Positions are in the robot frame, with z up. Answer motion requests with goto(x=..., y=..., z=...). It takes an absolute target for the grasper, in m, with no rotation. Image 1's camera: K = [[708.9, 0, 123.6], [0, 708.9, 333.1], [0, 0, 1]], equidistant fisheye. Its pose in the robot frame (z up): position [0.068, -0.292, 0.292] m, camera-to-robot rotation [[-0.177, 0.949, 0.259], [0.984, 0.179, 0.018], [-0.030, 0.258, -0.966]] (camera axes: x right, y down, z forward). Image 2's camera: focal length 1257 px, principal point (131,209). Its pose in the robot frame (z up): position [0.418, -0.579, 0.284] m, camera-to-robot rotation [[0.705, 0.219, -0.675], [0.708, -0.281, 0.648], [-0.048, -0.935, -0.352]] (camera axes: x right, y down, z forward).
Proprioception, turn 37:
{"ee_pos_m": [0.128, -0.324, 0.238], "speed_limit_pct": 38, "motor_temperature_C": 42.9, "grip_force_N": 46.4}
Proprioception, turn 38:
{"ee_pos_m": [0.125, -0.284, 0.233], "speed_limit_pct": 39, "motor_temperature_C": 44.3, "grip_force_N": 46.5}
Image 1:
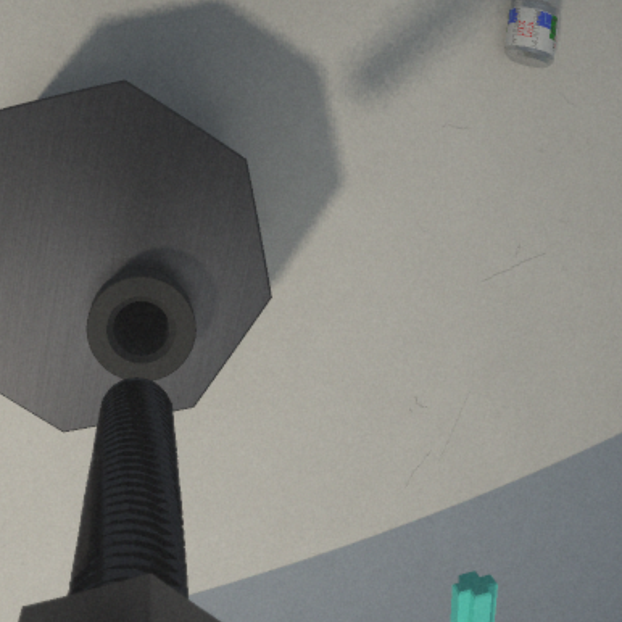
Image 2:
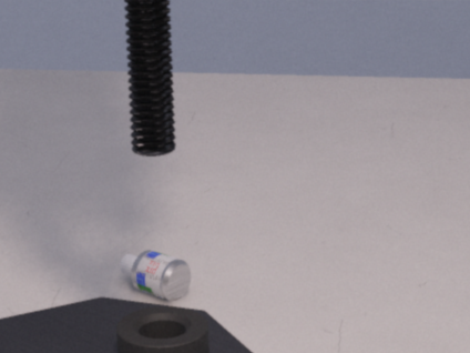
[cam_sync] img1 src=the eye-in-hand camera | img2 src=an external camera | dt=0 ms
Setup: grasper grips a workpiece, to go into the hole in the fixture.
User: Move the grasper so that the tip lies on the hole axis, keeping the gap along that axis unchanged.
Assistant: goto(x=0.125, y=-0.283, z=0.233)
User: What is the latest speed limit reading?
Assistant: 39%
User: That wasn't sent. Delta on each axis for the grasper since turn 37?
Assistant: [-0.003, 0.040, -0.005]
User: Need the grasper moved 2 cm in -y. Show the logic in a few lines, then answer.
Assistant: Now at [0.125, -0.284, 0.233]
Move by [0.000, -0.020, 0.000]
x: 0.125 + 0.000 = 0.125
y: -0.284 - 0.020 = -0.304
z: 0.233 + 0.000 = 0.233
Answer: goto(x=0.125, y=-0.304, z=0.233)
